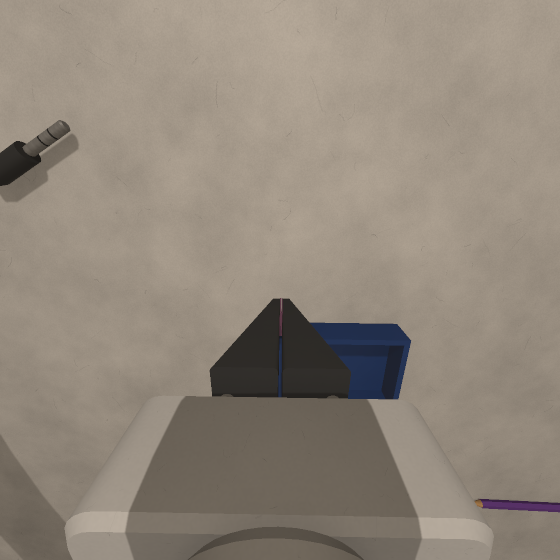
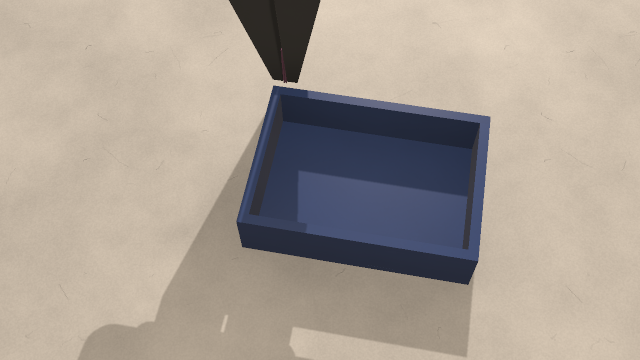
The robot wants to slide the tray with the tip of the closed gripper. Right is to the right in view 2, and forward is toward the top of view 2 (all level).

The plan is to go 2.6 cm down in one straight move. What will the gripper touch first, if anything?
The table
